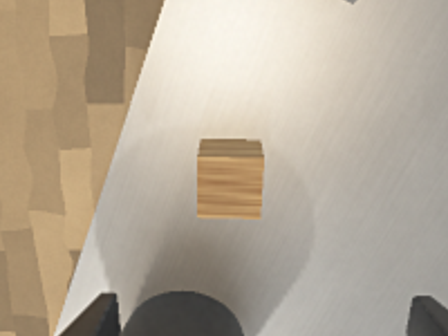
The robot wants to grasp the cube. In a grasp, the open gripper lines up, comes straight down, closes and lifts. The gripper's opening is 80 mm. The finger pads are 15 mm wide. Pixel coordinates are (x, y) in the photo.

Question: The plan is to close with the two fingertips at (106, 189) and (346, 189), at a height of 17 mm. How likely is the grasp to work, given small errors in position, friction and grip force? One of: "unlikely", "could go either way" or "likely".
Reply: likely
